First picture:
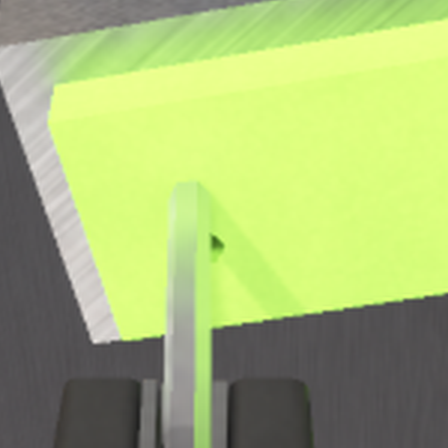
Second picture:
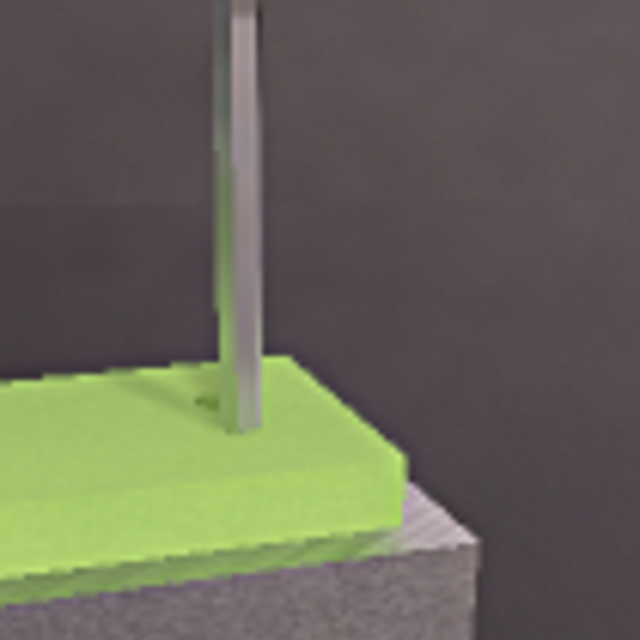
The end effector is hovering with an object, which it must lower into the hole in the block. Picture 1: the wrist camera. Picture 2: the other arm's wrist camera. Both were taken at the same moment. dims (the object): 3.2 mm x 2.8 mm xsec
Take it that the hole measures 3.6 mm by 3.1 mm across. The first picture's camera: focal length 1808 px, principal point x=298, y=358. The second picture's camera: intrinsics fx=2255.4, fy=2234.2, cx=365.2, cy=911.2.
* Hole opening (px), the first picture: x=202, y=248
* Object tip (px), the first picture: x=189, y=194
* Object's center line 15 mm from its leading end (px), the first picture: x=187, y=317
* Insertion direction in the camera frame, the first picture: [0.00, -0.66, 0.75]
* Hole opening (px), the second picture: x=217, y=402
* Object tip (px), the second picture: x=241, y=426
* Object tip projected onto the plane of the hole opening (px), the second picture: x=241, y=428
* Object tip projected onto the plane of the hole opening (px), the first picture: x=189, y=193

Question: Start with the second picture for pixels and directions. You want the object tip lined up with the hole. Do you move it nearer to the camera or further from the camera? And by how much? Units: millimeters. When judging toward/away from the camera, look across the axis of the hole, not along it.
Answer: 5.1 mm further

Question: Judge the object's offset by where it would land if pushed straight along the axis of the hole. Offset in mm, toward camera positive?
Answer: 5.1 mm

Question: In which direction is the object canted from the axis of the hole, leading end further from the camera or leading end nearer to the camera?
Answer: Further

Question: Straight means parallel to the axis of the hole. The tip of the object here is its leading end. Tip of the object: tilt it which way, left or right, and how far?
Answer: 2° to the left

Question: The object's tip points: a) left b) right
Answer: b
